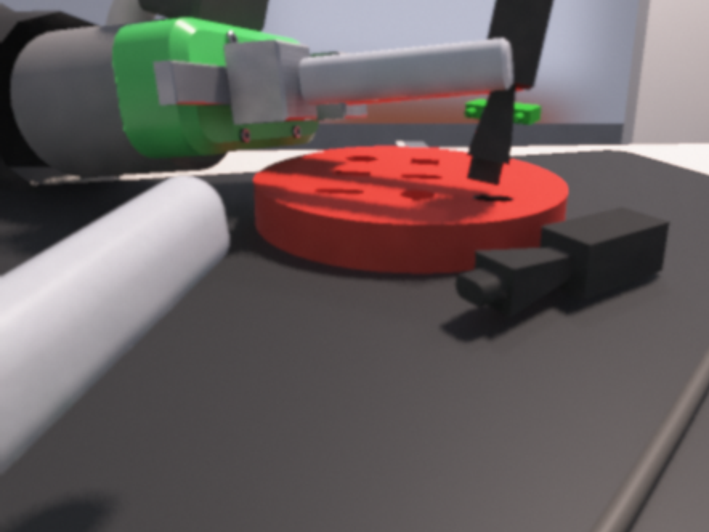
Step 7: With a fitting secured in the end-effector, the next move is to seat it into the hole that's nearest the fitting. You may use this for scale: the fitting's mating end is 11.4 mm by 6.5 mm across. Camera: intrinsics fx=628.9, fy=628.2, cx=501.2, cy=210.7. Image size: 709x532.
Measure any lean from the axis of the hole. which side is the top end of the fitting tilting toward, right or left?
right
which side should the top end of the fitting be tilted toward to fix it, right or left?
left
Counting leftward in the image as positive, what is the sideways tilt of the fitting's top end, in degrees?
-9°
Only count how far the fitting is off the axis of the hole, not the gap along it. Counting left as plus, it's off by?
4 mm
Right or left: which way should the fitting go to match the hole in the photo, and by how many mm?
Right, 4 mm
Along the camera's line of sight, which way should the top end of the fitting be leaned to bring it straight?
Toward the camera
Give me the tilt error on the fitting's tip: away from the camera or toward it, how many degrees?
Toward the camera, 11°
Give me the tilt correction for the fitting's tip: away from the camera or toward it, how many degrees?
Away from the camera, 11°
